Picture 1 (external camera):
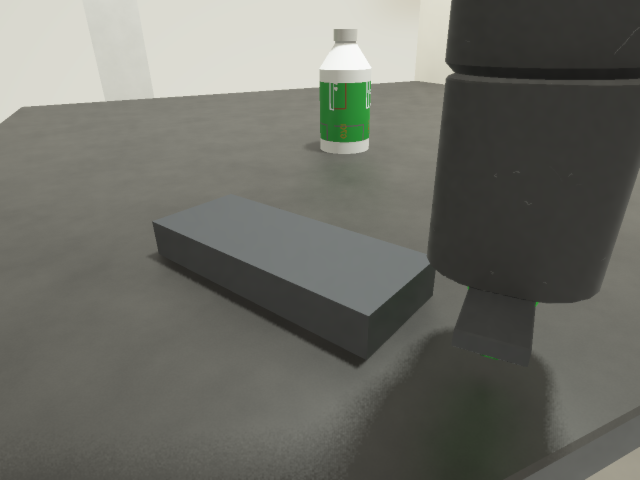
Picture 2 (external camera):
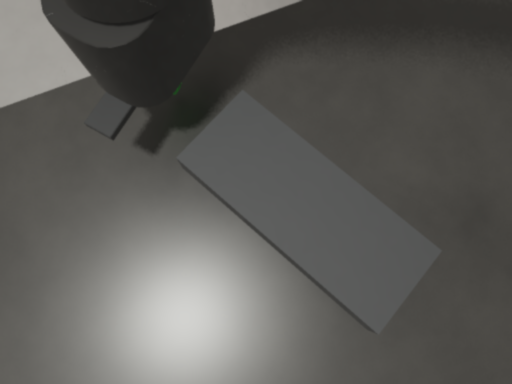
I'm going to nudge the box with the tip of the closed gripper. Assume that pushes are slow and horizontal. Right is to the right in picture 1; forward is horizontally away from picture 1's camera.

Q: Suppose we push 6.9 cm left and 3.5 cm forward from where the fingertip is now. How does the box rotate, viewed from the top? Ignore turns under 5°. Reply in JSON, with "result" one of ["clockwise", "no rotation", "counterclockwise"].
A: {"result": "clockwise"}
